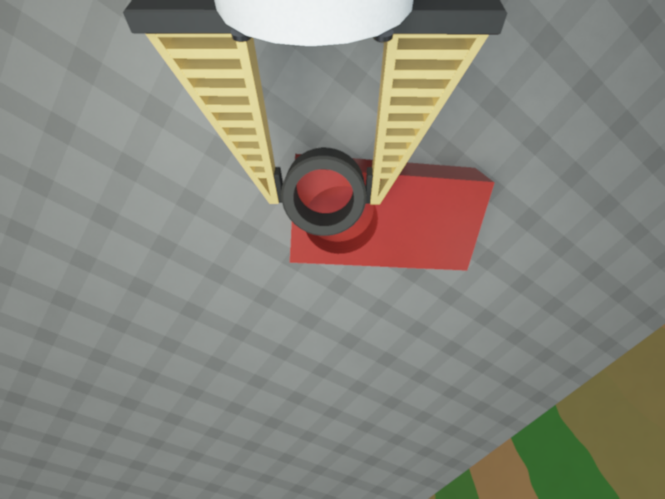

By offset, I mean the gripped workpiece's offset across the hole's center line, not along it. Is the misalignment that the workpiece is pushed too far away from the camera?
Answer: No
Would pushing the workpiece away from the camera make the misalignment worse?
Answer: No
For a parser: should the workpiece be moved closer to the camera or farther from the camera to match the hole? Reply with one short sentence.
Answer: It should be moved farther from the camera.
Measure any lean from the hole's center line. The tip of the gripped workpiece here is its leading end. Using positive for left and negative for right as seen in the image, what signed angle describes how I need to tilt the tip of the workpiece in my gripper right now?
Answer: 5°
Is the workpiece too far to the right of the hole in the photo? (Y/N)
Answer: N
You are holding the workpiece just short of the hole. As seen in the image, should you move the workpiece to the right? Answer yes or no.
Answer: Yes
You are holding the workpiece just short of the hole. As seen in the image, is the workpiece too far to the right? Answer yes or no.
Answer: No
